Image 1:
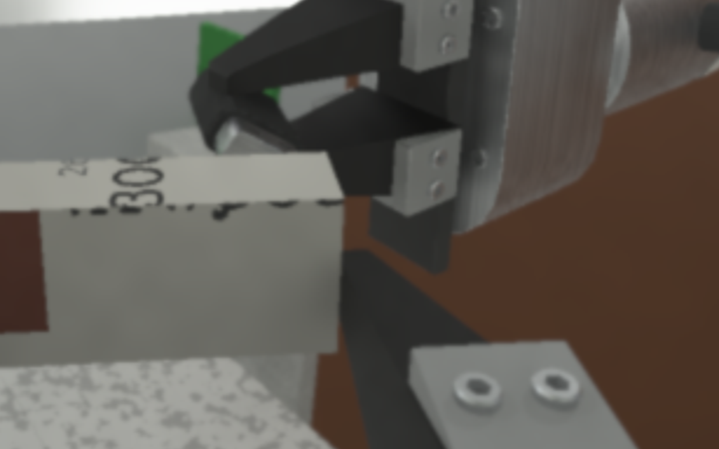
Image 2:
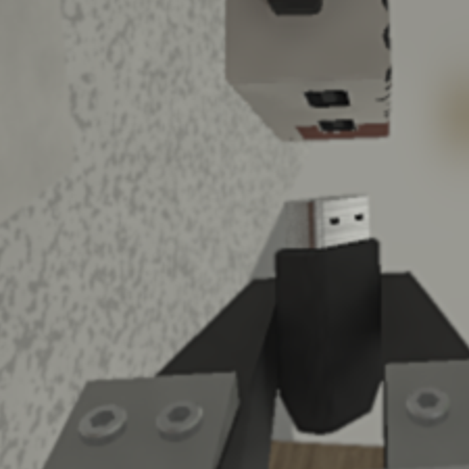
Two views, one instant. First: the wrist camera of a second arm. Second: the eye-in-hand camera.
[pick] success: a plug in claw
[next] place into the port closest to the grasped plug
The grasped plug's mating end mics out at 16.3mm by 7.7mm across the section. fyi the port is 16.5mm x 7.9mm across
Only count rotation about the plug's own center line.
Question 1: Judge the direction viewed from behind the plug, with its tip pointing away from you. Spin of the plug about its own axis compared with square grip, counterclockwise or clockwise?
counterclockwise

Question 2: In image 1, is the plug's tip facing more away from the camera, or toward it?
toward

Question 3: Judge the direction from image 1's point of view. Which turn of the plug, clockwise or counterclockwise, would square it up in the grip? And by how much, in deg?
counterclockwise, 32 deg
